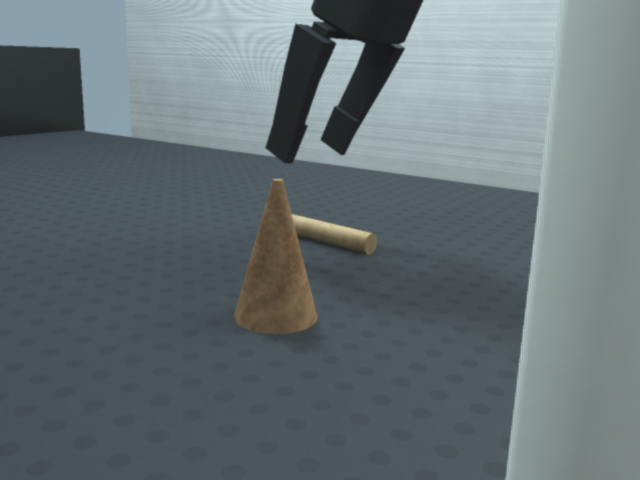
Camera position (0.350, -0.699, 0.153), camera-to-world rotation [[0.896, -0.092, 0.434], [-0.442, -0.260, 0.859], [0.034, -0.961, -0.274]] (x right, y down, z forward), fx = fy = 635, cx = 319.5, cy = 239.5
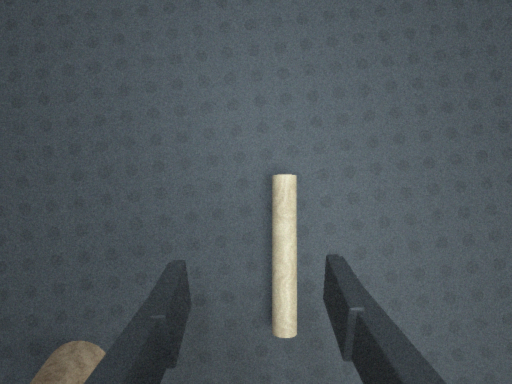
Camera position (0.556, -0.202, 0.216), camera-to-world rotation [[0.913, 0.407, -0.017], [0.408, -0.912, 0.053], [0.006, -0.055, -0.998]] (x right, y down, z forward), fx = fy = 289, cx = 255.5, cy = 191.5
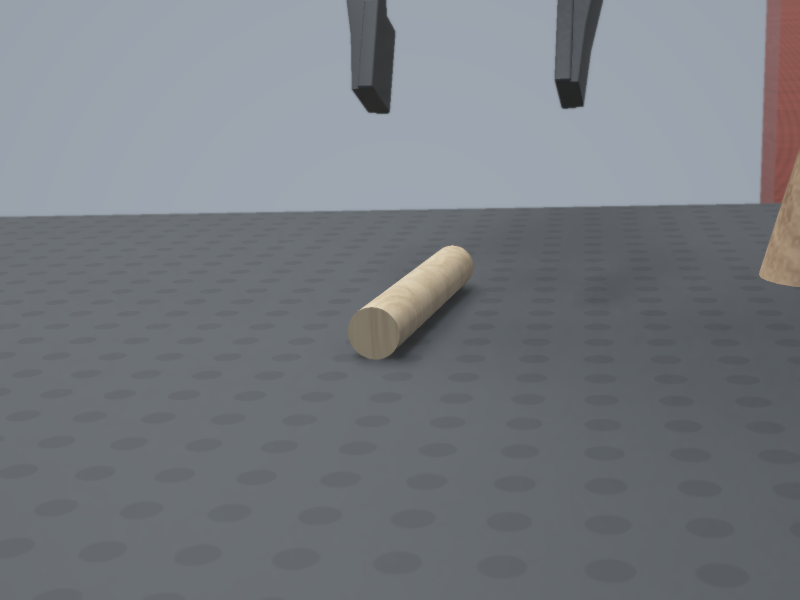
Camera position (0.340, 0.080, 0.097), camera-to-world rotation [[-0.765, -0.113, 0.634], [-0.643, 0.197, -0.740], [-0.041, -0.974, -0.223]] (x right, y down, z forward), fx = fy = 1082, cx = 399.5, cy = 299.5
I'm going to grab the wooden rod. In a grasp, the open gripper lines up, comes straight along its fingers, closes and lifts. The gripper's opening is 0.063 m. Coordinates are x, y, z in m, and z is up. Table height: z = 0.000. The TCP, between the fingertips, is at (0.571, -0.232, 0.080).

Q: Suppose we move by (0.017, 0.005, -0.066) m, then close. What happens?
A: It's held firmly, and lifts cleanly.
